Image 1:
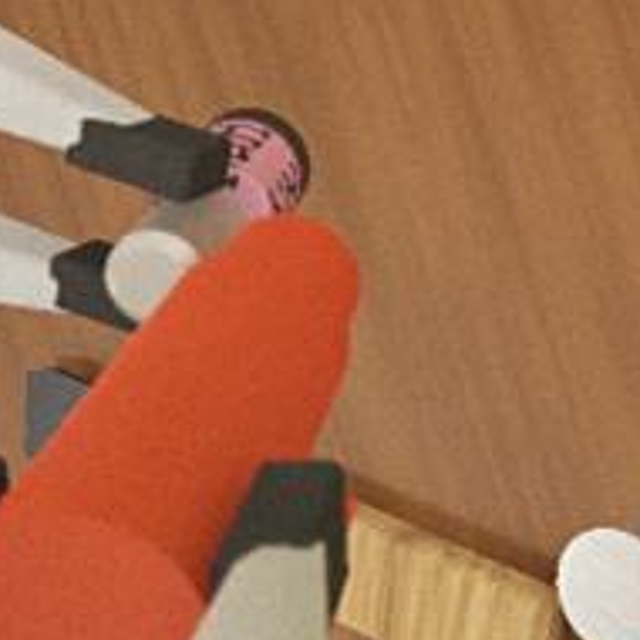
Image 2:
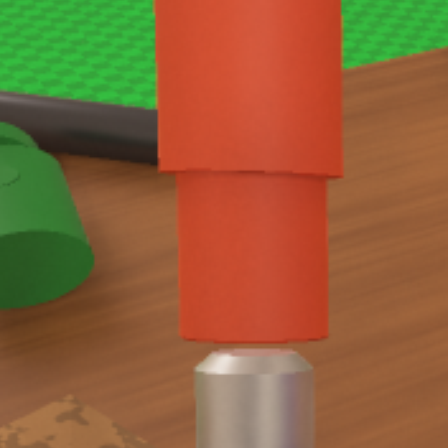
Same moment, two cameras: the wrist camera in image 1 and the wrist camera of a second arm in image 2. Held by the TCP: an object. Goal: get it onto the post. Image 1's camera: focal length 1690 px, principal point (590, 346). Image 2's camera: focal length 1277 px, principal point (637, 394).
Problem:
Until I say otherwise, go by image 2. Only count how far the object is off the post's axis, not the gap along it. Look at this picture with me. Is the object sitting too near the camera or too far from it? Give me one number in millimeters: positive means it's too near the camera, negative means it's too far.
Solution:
-14.7 mm
